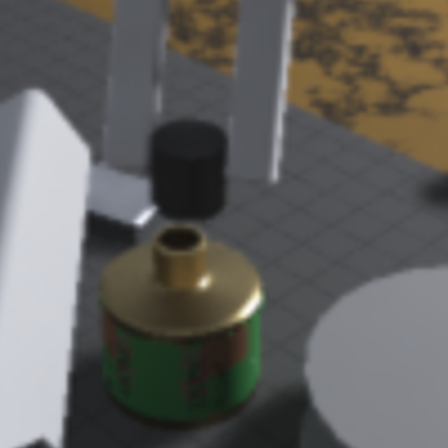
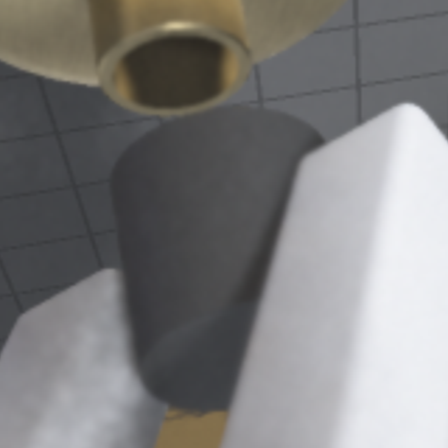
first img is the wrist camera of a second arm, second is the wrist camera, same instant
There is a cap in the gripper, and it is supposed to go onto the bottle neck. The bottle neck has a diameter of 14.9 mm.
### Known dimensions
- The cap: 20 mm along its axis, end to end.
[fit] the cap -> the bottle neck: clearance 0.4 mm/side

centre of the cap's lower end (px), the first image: [188, 202]
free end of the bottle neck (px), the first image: [179, 239]
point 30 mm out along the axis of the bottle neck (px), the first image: [178, 146]
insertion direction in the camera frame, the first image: [0.01, 0.86, 0.52]
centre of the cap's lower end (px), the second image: [220, 170]
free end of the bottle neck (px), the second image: [176, 73]
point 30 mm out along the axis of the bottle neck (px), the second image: [220, 339]
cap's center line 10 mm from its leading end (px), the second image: [238, 259]
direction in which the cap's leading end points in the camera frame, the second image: [-0.28, -0.82, 0.49]
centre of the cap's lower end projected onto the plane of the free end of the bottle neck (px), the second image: [201, 62]
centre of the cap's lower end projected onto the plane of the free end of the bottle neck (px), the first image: [188, 241]

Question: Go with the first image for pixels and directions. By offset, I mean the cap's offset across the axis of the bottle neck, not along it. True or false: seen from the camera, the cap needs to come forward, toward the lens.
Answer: False

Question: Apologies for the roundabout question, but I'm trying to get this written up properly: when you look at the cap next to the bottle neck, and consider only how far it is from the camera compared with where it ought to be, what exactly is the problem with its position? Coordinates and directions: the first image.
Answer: It's too close to the camera
